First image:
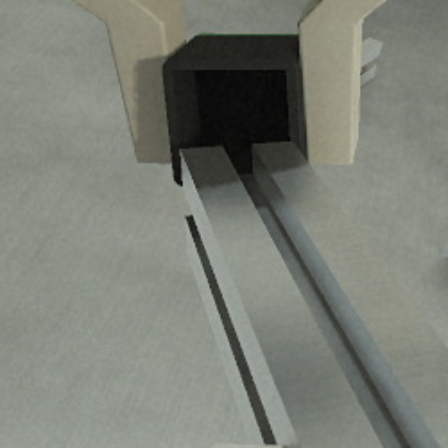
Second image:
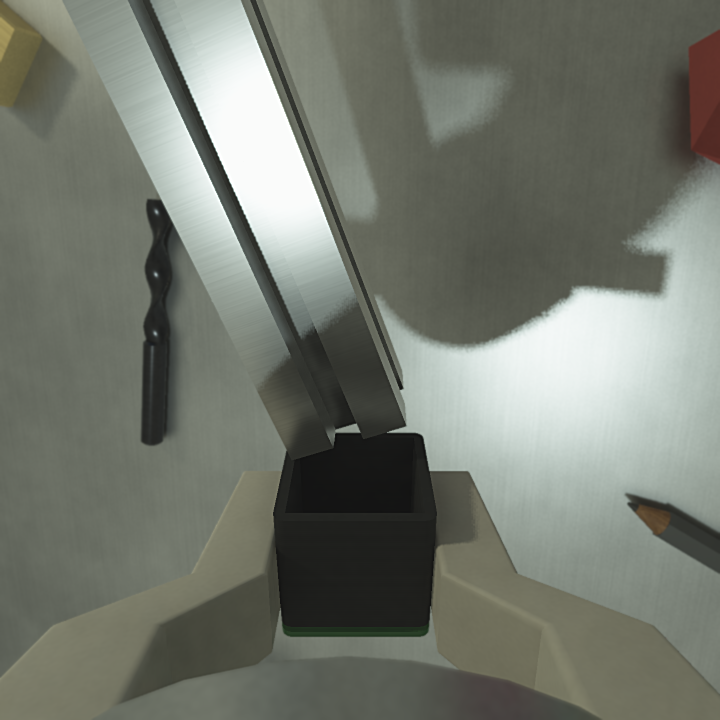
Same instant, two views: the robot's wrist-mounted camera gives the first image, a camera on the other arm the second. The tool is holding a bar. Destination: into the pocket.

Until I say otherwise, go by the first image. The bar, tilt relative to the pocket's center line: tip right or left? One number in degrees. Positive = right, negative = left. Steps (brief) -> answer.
Tip at (239, 197)
50 mm back along its center line: (297, 312)
If it were straight, that would be at (170, 322)
The difference has a component of 123.0 px right
At about 7.13 px/mm, that's 123.0 / 7.13 = 17.3 mm
Its tail end leans asin(17.3 / 50) = 20° that way, so its tip points left
=> -20

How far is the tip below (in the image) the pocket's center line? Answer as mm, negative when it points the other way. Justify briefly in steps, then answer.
Tip at (239, 197), pocket at (233, 125)
Gap along the axis ≈ 3.7 mm
Pushed straight in, it lands at (243, 190)
Its miss has a component of 65.6 px down in the image
Scale that way ≈ 5.21 px/mm
Offset = 65.6 / 5.21 = 12.6 mm
=> 12.6

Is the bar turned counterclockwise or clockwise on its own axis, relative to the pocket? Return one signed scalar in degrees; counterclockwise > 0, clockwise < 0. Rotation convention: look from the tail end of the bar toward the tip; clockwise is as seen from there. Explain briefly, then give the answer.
Across its tip, its midline runs from (183, 202) to (293, 192)
Matched to the pocket, that would run from (183, 203) to (293, 191)
So it's rolled about 2° clockwise
=> -2
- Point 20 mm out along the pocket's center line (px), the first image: (209, 159)
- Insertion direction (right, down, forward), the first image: [0.01, -0.39, 0.92]
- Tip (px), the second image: (351, 412)
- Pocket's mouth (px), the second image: (355, 471)
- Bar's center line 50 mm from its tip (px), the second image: (228, 129)
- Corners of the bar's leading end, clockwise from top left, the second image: (305, 401), (402, 370), (406, 426), (291, 460)
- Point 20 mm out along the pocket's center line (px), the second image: (355, 358)
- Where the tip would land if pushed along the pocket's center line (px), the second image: (351, 430)
